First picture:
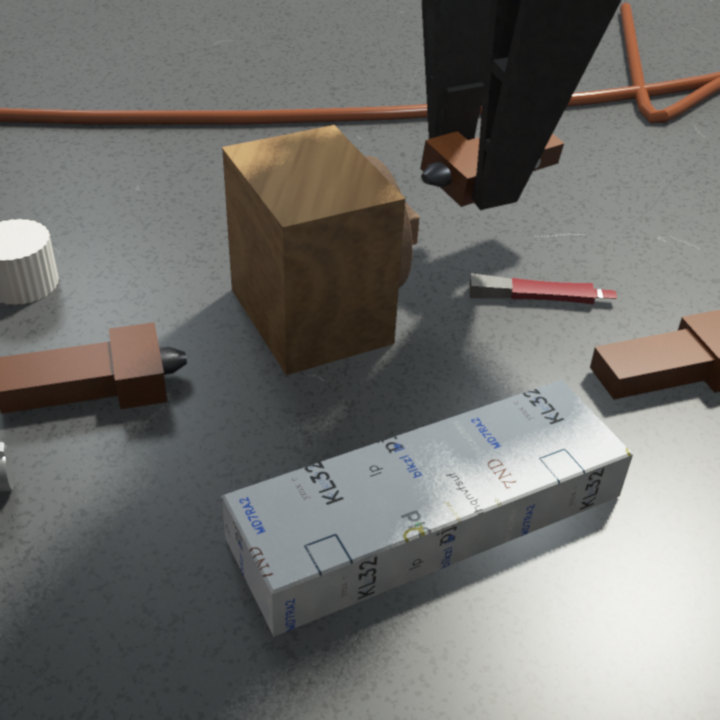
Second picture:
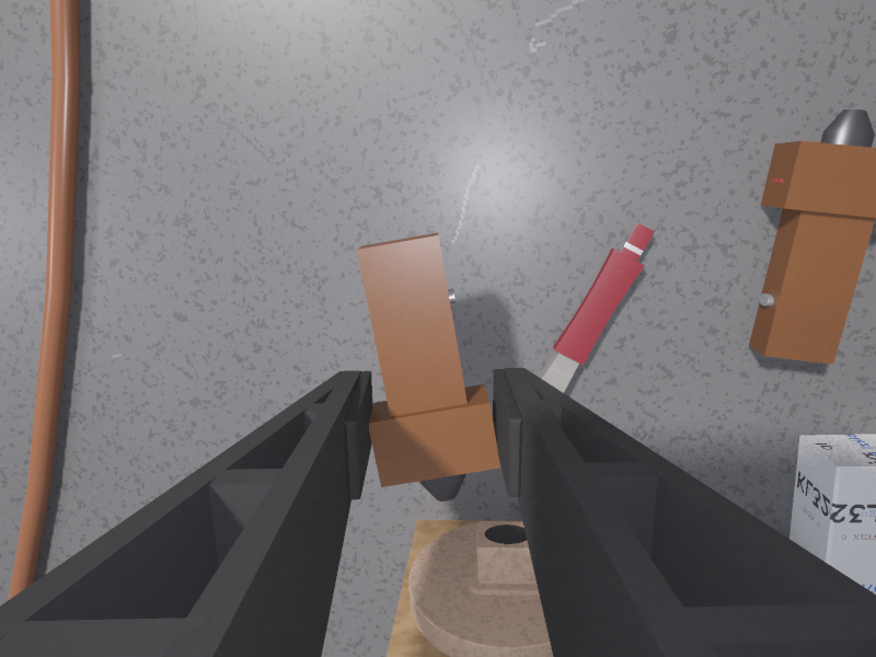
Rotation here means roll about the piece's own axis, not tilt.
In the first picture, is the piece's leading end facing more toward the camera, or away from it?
Toward
